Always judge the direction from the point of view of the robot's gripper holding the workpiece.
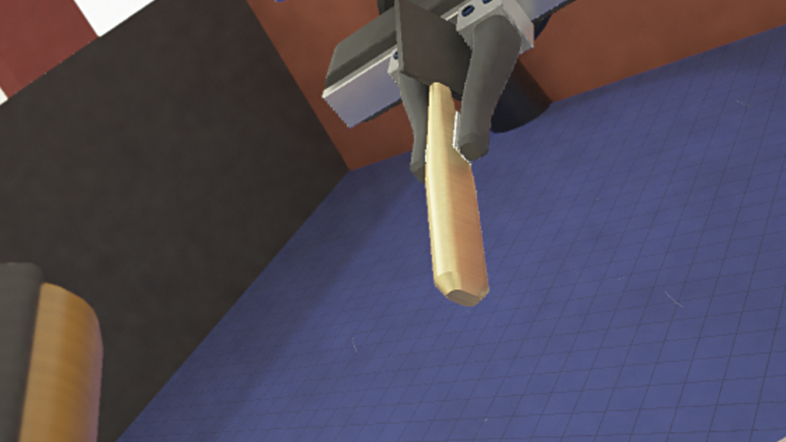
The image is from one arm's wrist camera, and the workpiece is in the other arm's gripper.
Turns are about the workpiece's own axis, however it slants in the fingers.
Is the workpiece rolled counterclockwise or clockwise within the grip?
clockwise
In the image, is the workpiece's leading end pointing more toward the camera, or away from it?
toward
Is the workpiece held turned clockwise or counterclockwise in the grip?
clockwise
